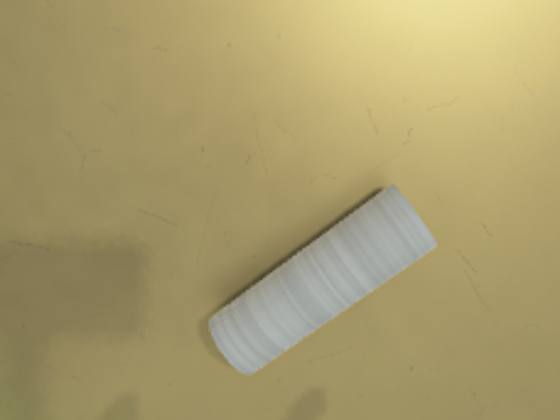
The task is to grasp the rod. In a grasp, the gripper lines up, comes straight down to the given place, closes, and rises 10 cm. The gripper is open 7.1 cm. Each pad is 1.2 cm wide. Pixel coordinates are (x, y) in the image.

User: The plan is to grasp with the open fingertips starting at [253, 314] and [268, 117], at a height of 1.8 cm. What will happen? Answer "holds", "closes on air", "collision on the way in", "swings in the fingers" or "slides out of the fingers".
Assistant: collision on the way in
